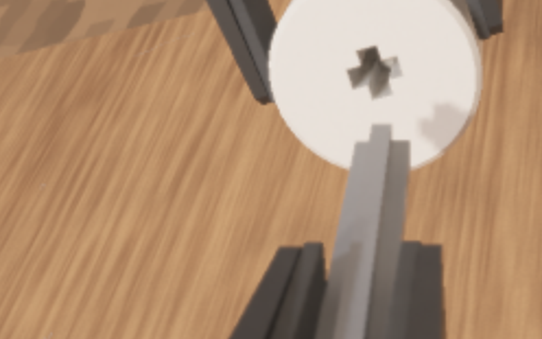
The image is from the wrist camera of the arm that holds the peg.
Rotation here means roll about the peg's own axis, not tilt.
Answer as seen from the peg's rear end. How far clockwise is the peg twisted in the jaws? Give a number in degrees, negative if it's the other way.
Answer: 0
